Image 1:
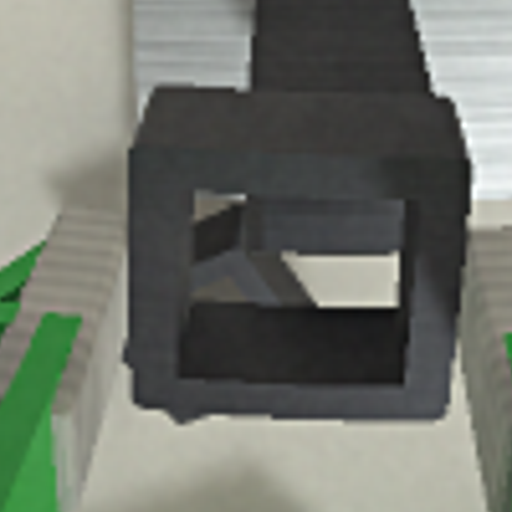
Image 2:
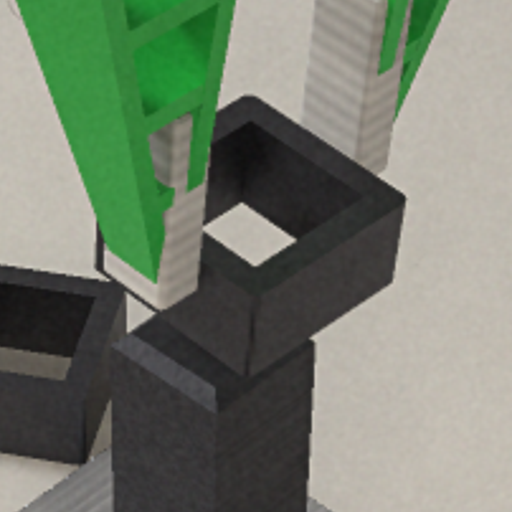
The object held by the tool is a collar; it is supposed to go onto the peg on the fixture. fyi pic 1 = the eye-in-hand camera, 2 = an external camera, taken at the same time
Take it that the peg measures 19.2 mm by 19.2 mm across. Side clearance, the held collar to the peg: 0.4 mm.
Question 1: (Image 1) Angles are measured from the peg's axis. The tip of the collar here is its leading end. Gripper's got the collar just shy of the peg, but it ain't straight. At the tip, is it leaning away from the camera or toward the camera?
Away
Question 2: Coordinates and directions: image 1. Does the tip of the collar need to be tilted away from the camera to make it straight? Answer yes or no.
no
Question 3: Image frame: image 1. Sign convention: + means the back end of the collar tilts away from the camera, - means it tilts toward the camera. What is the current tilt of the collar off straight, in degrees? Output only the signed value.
-4
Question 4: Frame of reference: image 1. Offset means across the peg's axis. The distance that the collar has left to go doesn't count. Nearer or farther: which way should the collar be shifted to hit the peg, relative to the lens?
Farther
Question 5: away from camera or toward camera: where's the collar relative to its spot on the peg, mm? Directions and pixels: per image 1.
toward camera, 1 mm
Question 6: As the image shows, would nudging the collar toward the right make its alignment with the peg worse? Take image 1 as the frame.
No
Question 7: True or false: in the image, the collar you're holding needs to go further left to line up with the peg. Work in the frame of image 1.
False
